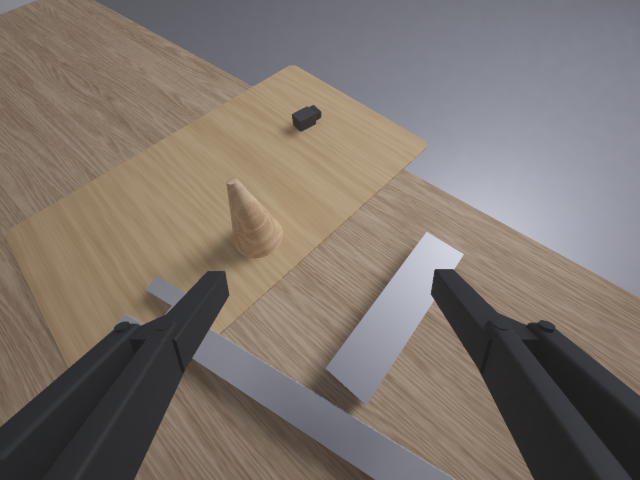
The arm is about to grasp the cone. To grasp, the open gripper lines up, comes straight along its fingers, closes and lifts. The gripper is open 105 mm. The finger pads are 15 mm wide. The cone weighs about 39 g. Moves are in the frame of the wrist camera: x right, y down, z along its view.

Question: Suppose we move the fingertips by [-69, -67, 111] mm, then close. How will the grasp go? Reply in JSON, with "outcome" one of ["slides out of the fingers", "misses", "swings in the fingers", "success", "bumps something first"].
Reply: {"outcome": "success"}

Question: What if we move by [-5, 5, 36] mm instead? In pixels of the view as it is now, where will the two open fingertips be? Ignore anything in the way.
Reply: [237, 282] and [400, 281]

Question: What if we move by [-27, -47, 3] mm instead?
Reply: [178, 193] and [377, 190]

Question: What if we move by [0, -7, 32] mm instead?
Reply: [244, 264] and [410, 263]

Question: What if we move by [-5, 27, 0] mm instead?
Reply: [218, 336] and [423, 336]

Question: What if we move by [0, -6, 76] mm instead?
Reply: [260, 261] and [392, 260]

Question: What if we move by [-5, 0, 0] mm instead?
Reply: [217, 283] and [422, 281]

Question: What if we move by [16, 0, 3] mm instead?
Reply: [260, 282] and [461, 281]

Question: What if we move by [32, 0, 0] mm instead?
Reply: [288, 283] and [494, 282]
